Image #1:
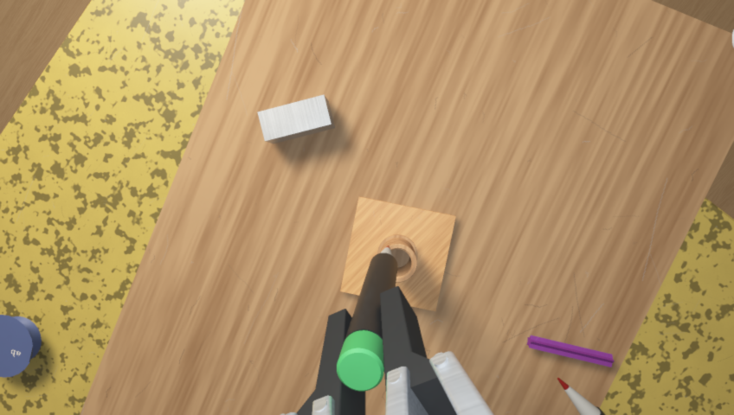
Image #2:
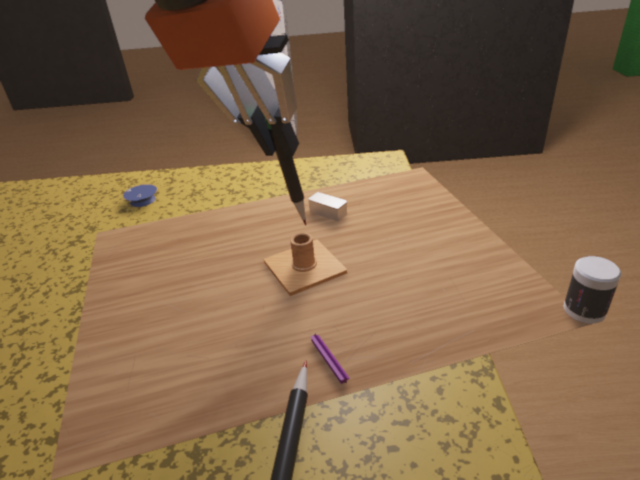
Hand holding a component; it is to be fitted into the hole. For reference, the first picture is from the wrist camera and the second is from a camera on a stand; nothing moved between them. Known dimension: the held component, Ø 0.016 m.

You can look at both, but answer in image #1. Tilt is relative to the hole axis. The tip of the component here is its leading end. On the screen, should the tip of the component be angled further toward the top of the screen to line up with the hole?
No

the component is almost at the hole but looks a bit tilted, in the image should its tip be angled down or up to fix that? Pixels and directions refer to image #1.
its tip should be angled down.

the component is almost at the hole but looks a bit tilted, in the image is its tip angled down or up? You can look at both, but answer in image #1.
its tip is angled up.

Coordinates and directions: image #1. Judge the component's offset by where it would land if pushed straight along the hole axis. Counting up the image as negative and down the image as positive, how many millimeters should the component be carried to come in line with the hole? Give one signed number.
+12.5 mm

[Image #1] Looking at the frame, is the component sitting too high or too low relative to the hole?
Too high

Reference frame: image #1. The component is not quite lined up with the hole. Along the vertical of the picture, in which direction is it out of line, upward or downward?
Upward

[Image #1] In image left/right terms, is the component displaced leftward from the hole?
Yes

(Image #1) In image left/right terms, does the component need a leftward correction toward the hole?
No

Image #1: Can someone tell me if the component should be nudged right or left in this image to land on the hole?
It should be nudged right.

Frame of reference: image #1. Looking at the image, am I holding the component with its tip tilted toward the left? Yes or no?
No

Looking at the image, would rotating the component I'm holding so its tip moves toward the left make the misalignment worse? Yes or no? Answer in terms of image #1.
No
